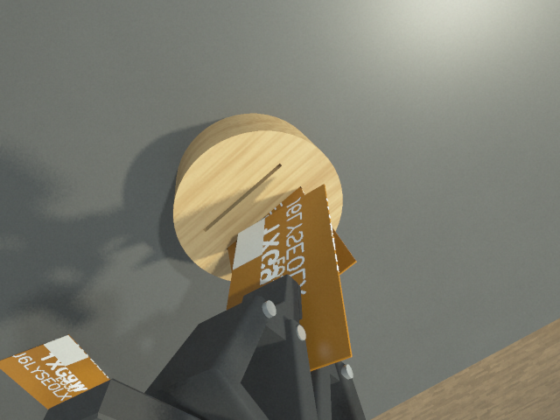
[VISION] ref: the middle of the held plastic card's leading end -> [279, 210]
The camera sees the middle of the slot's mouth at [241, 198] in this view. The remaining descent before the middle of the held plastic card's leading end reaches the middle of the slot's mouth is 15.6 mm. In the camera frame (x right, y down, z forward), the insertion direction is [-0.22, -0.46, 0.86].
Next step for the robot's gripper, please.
Swing the held plastic card's rear end 16° right and 6° towards the camera, pivoting on its tip. Shift the held plastic card 16 mm left and 6 mm towards the camera. Then slide it straight in.

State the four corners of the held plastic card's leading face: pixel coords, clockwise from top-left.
[240, 232], [321, 184], [322, 186], [241, 233]

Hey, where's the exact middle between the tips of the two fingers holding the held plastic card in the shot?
[278, 297]

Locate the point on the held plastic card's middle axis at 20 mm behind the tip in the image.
[278, 237]

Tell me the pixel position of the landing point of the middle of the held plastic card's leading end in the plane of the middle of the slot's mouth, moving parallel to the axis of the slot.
[272, 197]

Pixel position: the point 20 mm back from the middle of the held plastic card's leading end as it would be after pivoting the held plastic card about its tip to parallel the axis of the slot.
[288, 230]

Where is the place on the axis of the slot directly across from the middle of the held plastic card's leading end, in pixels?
[245, 211]
